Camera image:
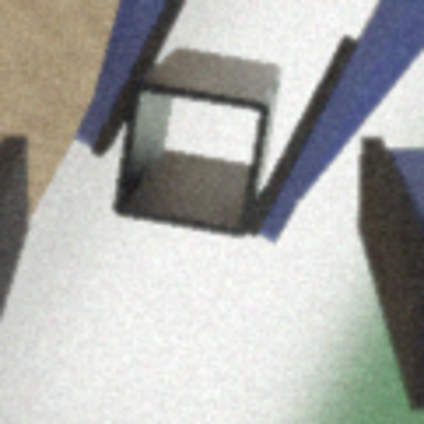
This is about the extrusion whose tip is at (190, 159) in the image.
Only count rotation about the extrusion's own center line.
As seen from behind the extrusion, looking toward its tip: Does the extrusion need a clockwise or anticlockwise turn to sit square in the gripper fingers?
anticlockwise
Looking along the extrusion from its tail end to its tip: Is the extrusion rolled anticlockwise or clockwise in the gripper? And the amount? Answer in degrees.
18° clockwise
